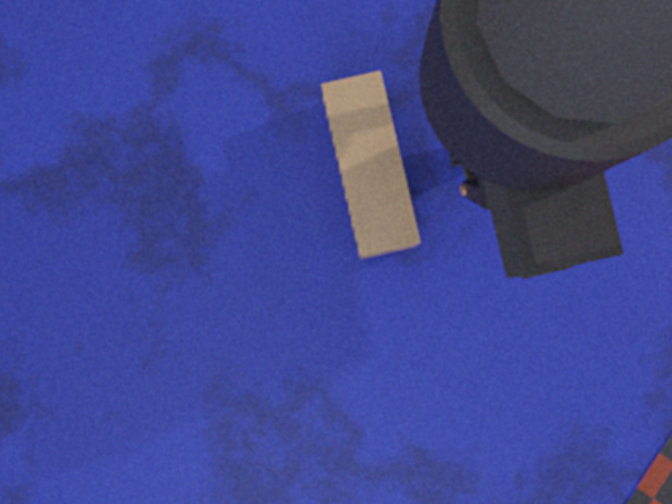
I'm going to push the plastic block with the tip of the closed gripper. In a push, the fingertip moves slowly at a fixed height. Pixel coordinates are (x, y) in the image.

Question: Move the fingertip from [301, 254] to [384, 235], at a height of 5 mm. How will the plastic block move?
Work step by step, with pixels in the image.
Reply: In the image, it goes mostly right.
The center of mass is at [369, 168].
The push's line passes below the center of mass.
Pushing right, below the center of mass, turns it counterclockwise.
Answer: It slides, and turns counterclockwise by about 35° (seen from above).
